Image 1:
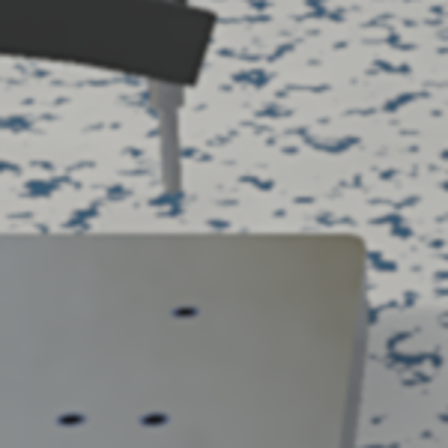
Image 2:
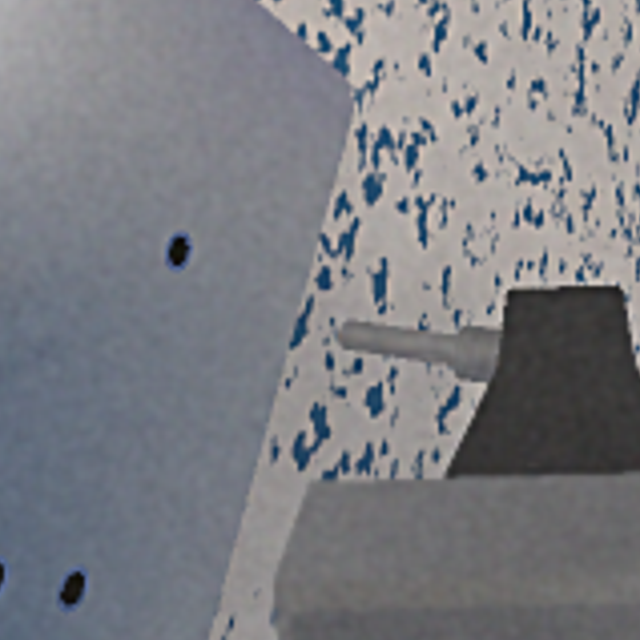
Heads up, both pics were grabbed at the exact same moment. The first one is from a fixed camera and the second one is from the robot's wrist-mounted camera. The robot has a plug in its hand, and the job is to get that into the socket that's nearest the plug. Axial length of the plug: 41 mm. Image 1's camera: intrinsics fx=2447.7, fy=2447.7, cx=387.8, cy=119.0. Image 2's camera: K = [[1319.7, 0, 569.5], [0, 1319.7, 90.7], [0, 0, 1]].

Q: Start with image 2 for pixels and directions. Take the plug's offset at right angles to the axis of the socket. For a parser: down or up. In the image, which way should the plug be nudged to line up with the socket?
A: up
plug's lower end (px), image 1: [172, 190]
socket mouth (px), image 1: [185, 312]
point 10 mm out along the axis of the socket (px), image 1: [182, 267]
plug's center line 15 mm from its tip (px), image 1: [168, 119]
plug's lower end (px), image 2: [344, 334]
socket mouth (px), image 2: [178, 251]
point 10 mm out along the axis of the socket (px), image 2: [236, 258]
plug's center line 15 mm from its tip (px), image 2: [443, 348]
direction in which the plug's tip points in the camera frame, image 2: [-0.93, -0.06, 0.37]
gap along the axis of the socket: 30.1 mm
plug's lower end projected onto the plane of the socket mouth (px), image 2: [162, 307]
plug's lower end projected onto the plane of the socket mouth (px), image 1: [181, 329]

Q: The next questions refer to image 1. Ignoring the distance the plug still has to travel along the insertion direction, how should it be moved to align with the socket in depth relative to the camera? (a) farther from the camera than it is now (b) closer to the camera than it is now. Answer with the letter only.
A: a

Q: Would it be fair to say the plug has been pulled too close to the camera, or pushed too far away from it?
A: pulled
